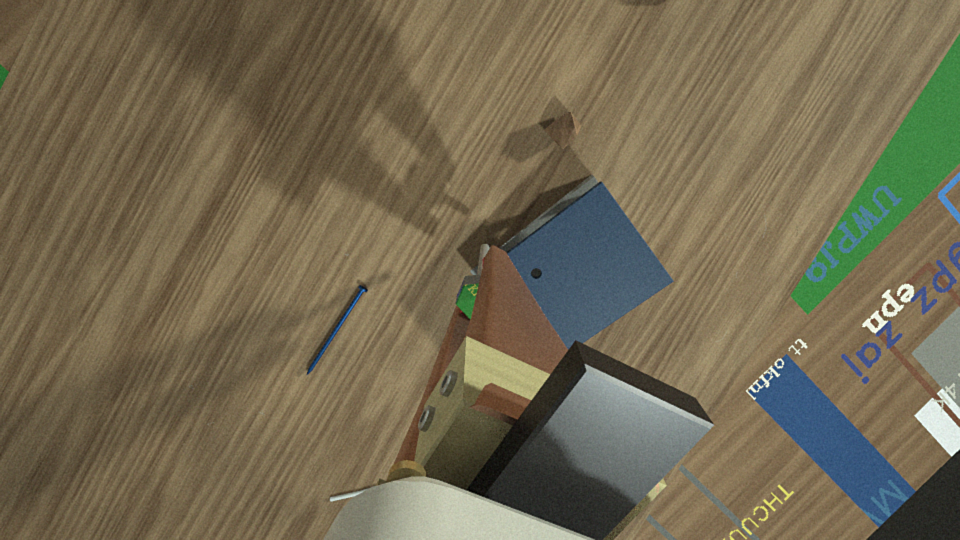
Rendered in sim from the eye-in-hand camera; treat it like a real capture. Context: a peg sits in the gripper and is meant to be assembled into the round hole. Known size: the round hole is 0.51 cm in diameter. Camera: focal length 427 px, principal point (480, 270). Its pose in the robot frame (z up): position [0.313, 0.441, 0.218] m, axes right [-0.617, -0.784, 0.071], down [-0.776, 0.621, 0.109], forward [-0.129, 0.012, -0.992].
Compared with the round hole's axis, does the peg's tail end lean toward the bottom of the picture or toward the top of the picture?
Down

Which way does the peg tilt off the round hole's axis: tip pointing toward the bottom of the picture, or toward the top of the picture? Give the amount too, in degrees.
Up, 17°

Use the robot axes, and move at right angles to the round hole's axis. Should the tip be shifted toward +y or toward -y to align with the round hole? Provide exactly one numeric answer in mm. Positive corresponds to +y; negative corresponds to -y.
-10.9

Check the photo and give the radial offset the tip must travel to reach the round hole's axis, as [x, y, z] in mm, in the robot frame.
[-24.3, -10.9, 1.9]

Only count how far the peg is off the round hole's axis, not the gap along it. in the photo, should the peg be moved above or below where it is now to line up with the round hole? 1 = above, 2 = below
2

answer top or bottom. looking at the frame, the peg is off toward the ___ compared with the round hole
top

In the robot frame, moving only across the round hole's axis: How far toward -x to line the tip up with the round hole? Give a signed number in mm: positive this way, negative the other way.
24.3

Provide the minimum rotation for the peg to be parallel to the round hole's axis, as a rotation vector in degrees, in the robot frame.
[11, 13, -2]

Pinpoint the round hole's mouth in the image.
(536, 273)

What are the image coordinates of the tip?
(484, 247)

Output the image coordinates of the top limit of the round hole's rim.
(536, 268)

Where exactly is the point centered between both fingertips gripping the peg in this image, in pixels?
(480, 279)

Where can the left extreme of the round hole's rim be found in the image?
(530, 273)

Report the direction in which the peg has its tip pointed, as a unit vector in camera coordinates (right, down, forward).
[0.06, -0.49, 0.87]

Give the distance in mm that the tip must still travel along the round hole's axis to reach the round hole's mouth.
Can't tell exactly when looking along the axis: about 0 to 7 mm. A look from the side would help.

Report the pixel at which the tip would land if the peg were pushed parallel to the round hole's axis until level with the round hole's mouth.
(485, 246)
